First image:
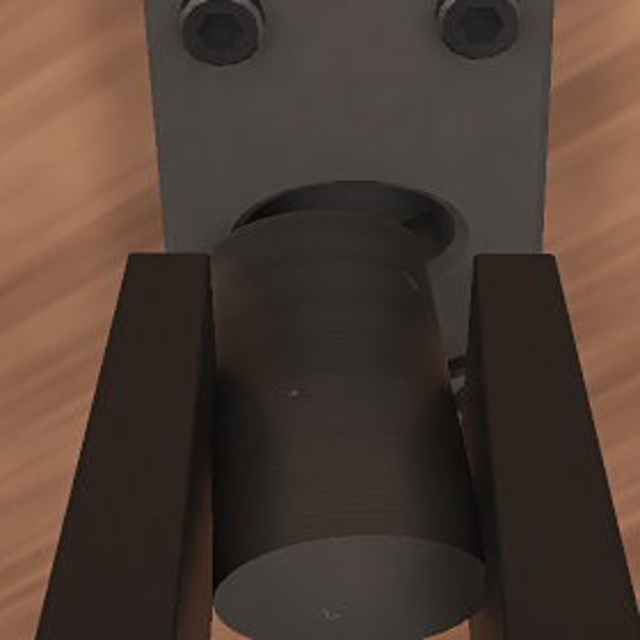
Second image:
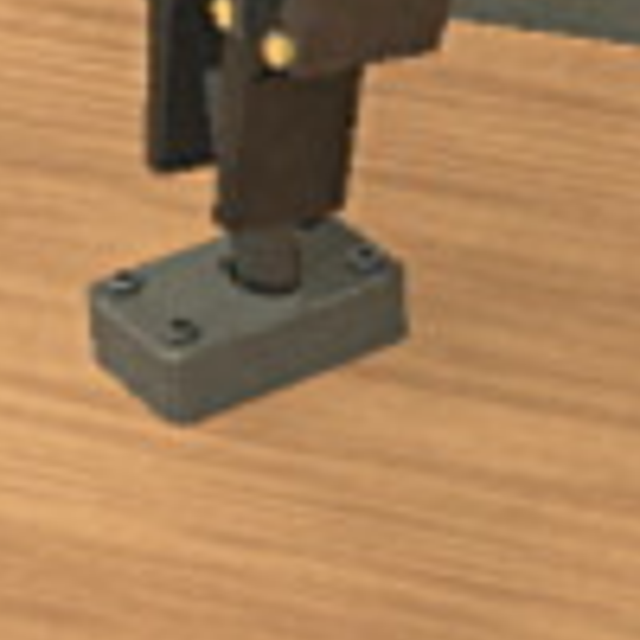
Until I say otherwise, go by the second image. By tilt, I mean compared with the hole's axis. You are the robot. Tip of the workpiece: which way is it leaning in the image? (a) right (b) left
a
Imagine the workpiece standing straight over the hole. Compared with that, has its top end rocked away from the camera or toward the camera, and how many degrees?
Away from the camera, 2 degrees.
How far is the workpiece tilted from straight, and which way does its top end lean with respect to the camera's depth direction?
2 degrees, top end away from the camera
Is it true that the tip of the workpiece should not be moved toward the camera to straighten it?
Yes
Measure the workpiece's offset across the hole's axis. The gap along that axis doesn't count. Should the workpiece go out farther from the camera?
Yes
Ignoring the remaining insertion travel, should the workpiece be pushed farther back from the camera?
Yes.
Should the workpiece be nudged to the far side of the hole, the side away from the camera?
Yes
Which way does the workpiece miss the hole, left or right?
right
